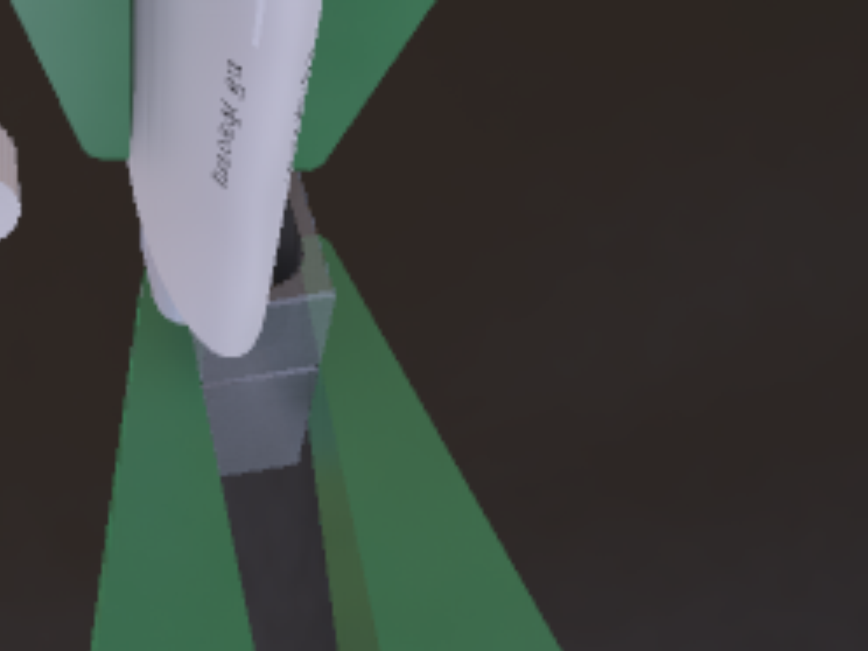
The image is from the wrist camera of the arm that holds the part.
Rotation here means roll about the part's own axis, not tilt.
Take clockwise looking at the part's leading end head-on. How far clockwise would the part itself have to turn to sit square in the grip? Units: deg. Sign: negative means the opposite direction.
-15
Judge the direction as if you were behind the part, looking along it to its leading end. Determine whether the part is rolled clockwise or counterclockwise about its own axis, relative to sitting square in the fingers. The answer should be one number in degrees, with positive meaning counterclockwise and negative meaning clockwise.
15
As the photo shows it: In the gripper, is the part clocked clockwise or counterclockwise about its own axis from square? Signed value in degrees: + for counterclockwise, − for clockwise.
15
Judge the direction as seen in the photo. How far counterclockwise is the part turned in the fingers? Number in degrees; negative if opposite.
15
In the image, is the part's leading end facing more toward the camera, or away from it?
Away
